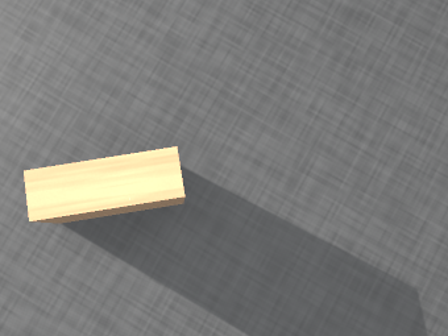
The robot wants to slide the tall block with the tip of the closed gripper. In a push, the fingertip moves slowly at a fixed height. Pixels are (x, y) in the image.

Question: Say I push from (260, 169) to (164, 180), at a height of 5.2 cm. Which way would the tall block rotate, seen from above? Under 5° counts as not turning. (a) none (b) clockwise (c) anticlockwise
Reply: a
